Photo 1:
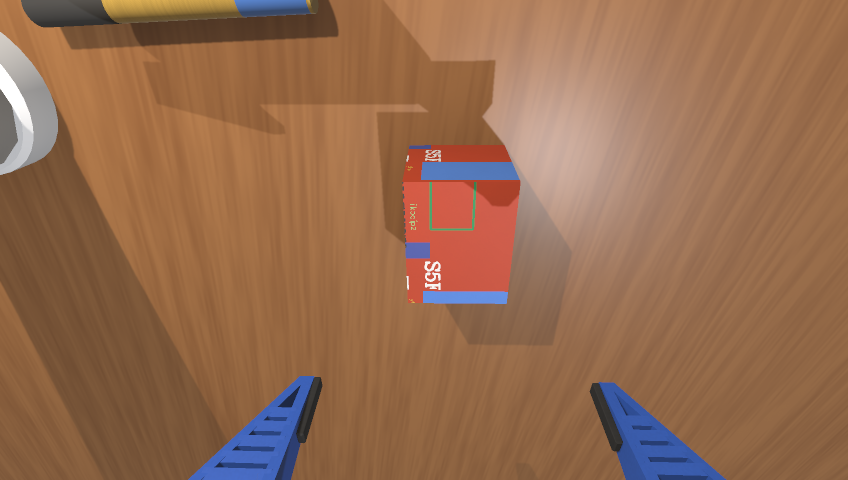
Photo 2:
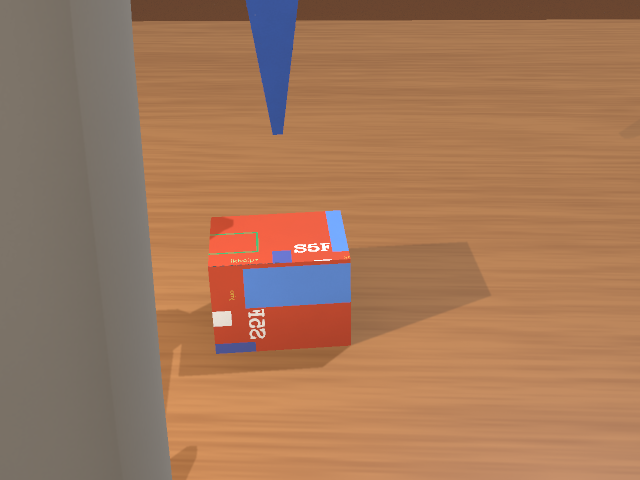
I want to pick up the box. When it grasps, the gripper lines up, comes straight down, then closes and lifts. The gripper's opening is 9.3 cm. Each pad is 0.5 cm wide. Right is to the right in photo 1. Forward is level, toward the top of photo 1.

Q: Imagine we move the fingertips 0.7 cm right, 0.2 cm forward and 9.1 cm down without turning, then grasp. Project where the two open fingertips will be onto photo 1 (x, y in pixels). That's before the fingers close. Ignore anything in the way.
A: [376, 240] and [550, 242]

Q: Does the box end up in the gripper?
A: Yes

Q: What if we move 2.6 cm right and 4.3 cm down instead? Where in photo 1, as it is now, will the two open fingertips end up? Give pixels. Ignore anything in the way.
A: [405, 302] and [619, 305]

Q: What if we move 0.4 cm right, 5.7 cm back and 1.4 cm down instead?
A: [355, 441] and [563, 447]

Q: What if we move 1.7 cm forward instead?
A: [315, 347] and [601, 352]

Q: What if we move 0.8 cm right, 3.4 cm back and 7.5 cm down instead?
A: [379, 311] and [548, 314]
